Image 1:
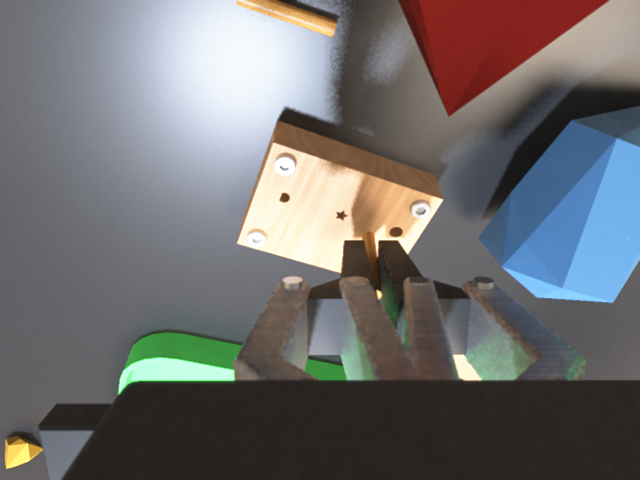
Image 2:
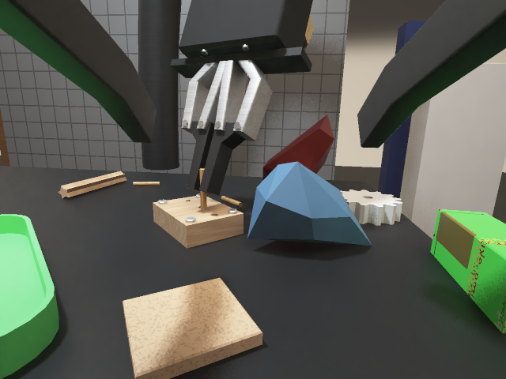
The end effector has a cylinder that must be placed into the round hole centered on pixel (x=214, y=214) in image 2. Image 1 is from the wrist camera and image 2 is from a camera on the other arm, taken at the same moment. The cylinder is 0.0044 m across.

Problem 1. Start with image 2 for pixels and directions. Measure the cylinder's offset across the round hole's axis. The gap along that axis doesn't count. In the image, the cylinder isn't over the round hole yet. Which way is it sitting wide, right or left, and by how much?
Left, 7 mm

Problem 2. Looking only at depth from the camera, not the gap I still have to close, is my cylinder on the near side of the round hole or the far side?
It's on the far side.

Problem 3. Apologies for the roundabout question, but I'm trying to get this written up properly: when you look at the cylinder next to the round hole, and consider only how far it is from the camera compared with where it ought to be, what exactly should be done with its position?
Move it closer to the camera
